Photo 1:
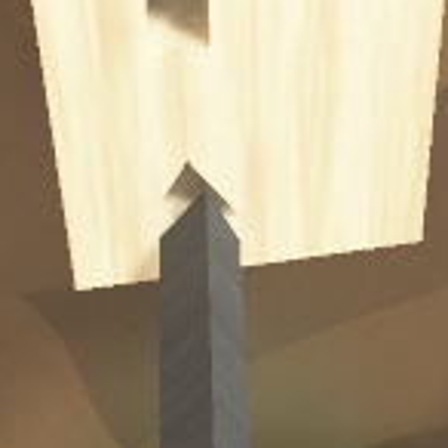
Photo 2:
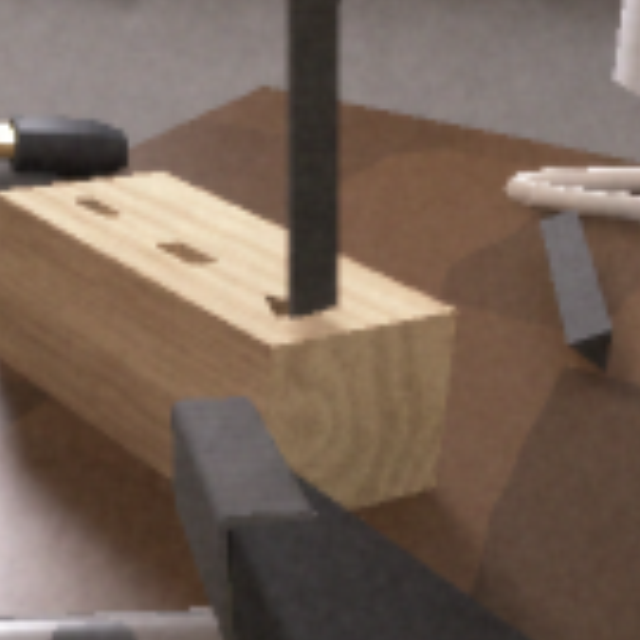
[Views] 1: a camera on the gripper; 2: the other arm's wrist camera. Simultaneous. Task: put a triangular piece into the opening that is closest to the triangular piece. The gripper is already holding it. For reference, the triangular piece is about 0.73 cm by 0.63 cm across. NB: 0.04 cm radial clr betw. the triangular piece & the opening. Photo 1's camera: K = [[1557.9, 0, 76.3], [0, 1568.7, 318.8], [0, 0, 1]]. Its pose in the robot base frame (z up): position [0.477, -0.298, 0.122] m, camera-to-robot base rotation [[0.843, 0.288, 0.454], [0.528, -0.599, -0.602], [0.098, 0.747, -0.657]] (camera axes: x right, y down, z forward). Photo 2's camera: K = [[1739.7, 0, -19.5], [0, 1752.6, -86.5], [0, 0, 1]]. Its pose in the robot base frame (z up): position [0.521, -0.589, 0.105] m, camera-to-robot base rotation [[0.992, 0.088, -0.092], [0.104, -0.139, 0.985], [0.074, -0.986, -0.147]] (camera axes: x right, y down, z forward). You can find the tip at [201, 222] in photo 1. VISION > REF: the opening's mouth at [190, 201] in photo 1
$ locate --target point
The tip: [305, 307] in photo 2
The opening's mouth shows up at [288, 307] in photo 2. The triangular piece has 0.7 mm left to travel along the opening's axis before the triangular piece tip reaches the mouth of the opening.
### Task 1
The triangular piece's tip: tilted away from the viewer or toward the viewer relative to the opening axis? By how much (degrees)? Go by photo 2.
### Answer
Away, 5 degrees
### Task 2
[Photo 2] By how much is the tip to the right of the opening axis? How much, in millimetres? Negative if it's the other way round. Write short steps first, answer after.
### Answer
Tip at [305, 307], opening at [288, 307]
Gap along the axis ≈ 0.7 mm
Pushed straight in, it lands at [304, 311]
Its miss has a component of 16.6 px to the right
Scale that way ≈ 7.87 px/mm
Offset = 16.6 / 7.87 = 2.1 mm
So: 2.1
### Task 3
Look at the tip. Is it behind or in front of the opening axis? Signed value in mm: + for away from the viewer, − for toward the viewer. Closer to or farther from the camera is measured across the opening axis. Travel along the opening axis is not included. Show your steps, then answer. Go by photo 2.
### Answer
Photo 2: tip at [305, 307], opening at [288, 307]
Photo 1: tip at [201, 222], opening at [190, 201]
Let g be the gap along the axis, d the offset away from photo 2's camera, and s the offset to the right in photo 2
s ≈ 2.1 mm
In photo 2 it looks 0.3 mm out along the axis: 0.94 g + 0.34 d = 0.3
In photo 1 it looks 0.7 mm across the axis (right is positive): 0.76 d + 0.64 s = 0.7
Solving: g = 0.6 mm, d = -0.8 mm
So: -0.8
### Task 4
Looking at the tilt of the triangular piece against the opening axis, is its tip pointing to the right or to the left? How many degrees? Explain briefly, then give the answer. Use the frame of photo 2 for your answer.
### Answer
Tip at [305, 307]
30 mm back along its center line: [305, 83]
If it were straight, that would be at [329, 79]
The difference has a component of 23.0 px to the left
At about 8.09 px/mm, that's 23.0 / 8.09 = 2.8 mm
Its tail end leans asin(2.8 / 30) = 5° that way, so its tip points to the right
So: Right, 5 degrees
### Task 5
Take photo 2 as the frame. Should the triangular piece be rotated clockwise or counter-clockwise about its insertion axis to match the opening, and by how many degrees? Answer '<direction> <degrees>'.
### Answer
counter-clockwise 7
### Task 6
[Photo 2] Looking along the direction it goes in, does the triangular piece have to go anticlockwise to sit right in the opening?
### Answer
Yes
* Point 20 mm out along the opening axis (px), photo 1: [226, 378]
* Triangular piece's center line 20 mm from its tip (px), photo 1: [206, 402]
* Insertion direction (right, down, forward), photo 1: [-0.10, -0.75, 0.66]
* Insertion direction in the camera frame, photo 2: [-0.07, 0.99, 0.15]
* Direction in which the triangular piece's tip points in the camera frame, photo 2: [0.04, 0.98, 0.21]
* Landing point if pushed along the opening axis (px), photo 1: [200, 217]
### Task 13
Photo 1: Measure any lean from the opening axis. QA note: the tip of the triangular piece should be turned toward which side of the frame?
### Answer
Left
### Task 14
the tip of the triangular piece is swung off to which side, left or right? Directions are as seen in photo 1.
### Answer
right
